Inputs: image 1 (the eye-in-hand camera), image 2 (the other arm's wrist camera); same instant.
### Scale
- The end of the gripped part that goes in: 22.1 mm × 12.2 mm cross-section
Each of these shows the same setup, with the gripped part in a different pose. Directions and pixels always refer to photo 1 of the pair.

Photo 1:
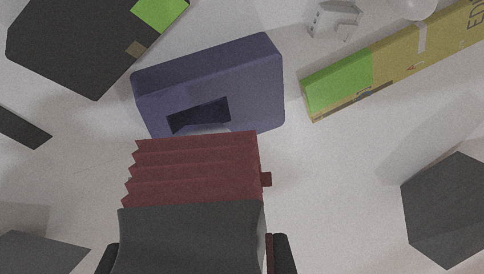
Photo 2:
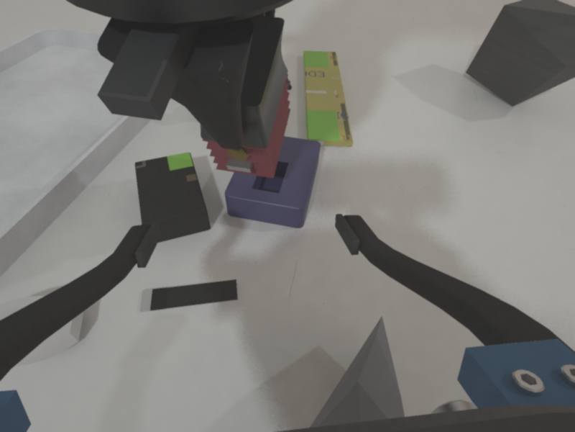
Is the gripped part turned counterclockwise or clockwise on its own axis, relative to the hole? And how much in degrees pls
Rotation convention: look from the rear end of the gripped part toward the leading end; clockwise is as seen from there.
0°
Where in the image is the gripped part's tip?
(205, 130)
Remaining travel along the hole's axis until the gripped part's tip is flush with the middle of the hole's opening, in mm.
12.4 mm

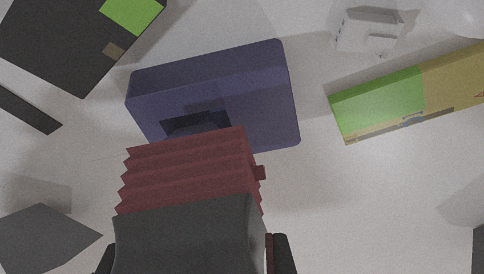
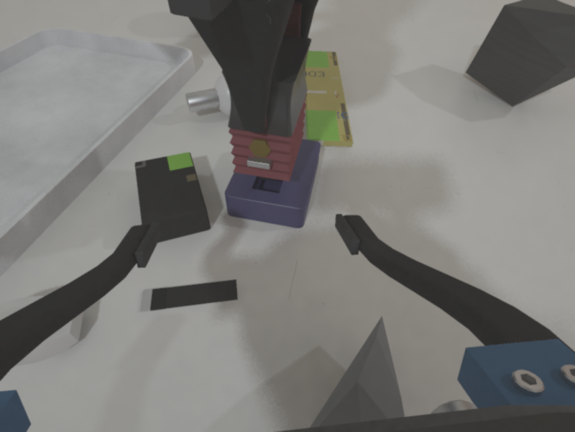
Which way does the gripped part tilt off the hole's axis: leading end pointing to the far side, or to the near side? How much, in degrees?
0°
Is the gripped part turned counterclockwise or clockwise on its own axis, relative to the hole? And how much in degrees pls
0°
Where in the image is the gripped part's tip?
(197, 131)
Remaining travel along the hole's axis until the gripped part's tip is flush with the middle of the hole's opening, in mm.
2.2 mm
